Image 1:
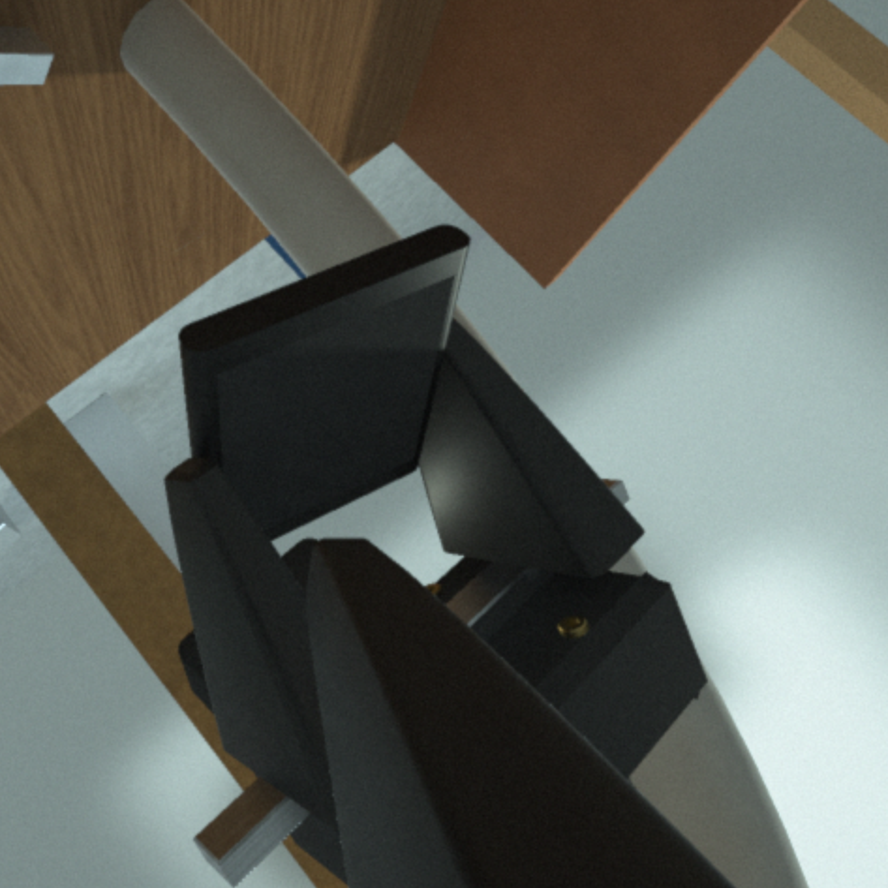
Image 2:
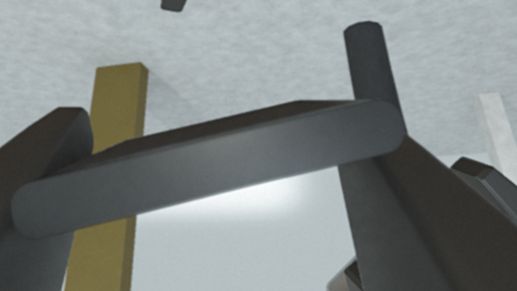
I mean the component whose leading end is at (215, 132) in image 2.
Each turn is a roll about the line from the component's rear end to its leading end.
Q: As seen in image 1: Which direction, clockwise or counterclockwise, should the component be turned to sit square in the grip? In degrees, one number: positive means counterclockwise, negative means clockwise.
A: 12.6
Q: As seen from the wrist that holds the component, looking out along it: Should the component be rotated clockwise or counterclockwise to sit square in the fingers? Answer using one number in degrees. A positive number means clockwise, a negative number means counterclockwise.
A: 12.6
